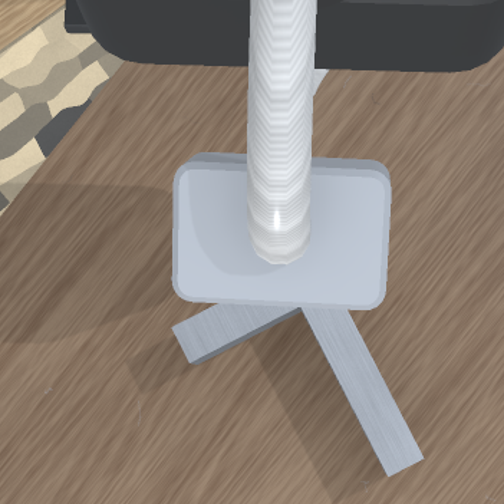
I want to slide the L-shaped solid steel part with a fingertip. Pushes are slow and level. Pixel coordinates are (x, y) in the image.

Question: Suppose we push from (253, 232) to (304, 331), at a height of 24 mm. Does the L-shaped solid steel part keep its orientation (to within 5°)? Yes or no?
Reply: Yes

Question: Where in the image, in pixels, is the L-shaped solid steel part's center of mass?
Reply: (312, 349)

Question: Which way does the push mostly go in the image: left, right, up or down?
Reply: down
